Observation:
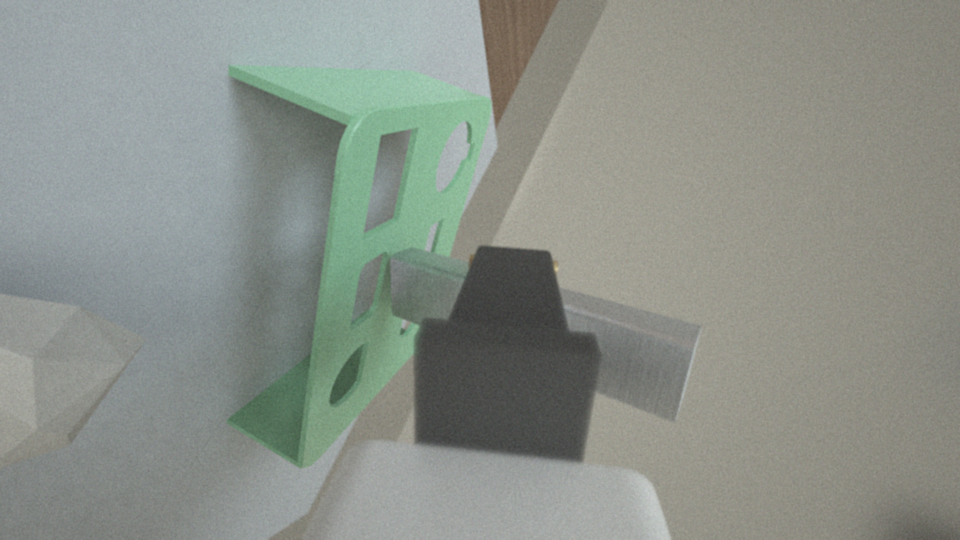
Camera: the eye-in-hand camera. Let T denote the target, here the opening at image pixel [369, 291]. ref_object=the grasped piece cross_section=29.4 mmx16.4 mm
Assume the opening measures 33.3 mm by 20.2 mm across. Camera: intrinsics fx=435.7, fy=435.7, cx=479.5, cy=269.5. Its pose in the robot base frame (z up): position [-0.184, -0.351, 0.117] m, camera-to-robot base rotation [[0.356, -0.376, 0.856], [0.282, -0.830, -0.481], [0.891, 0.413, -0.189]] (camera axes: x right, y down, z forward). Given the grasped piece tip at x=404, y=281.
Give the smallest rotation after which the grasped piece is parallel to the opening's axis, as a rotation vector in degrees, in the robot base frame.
[16, 12, 0]
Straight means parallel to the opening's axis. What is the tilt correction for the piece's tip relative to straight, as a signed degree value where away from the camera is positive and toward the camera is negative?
-19.4°
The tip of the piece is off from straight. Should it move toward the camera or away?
toward
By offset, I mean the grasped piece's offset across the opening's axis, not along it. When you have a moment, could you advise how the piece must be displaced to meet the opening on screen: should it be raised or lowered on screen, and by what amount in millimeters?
Lowered, 10.0 mm
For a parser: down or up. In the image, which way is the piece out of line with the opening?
up
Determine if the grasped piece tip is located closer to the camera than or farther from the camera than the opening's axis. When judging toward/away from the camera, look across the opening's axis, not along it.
farther
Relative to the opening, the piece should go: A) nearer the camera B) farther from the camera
A
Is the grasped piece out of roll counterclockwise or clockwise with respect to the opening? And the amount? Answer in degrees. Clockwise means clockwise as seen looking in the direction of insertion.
clockwise, 1.7°
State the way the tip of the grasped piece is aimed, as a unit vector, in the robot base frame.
[0.21, -0.28, -0.94]
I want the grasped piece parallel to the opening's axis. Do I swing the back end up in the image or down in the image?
down
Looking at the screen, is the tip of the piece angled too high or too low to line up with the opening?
Too low
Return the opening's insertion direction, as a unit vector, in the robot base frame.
[0.00, 0.00, -1.00]
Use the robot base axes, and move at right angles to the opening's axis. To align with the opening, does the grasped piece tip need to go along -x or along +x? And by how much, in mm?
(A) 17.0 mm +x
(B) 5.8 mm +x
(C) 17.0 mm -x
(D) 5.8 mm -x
C
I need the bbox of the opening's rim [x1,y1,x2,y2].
[350, 252, 387, 329]
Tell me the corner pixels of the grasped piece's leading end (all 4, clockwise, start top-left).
x=390, y=255, x=415, y=245, x=416, y=305, x=391, y=318
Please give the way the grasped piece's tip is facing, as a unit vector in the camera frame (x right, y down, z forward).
[-0.84, -0.23, 0.49]
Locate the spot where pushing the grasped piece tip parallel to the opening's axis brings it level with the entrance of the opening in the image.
x=391, y=275
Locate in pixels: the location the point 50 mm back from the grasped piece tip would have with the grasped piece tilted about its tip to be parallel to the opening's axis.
x=505, y=331
